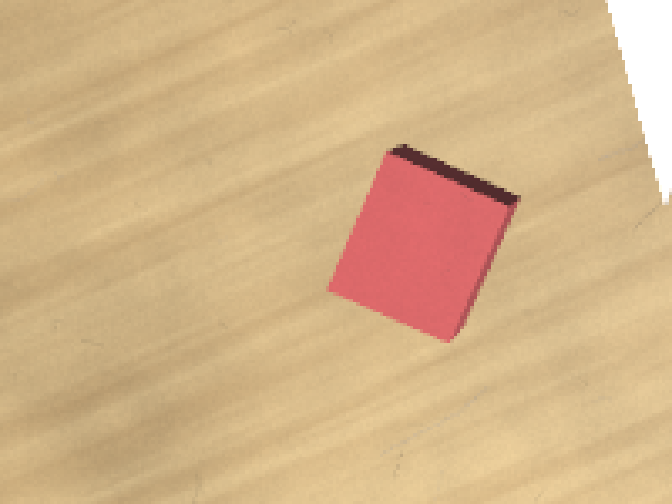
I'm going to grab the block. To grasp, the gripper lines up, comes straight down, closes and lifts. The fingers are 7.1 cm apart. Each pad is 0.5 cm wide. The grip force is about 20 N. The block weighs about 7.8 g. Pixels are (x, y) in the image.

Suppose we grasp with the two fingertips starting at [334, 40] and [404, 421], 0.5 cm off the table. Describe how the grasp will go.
A finger catches its edge, and pushes it aside.
